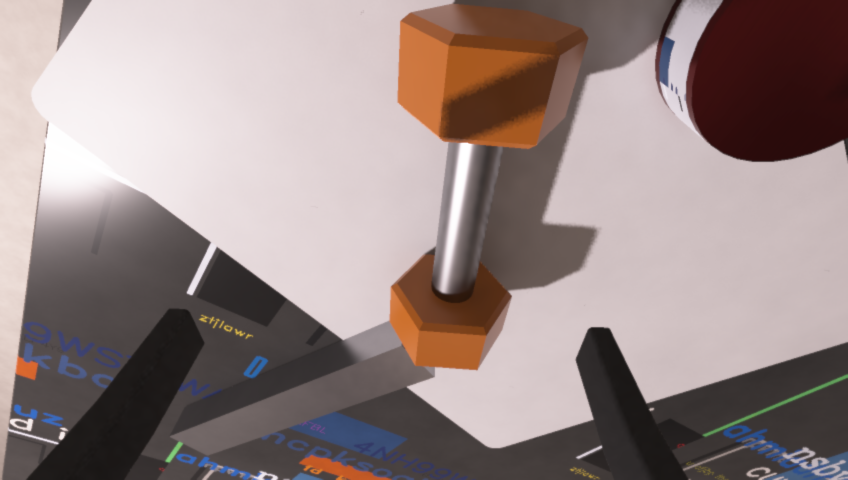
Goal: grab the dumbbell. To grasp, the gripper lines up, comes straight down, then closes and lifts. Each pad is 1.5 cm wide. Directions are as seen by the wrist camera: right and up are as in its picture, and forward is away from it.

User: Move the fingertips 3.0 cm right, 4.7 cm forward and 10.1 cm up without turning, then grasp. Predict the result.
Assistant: It swings in the fingers, since they grip too far from its center of mass.

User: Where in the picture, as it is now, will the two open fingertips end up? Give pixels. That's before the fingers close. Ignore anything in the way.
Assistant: (340, 43) and (613, 53)

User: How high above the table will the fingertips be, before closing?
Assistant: 2.5 cm

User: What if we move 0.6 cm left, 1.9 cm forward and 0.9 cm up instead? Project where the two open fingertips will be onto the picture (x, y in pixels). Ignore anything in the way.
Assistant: (211, 287) and (539, 301)

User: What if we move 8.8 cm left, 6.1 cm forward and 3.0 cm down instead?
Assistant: (68, 368) and (317, 379)

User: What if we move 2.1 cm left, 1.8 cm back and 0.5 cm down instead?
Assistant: (65, 364) and (519, 385)

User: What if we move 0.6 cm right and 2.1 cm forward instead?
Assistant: (252, 314) and (576, 328)
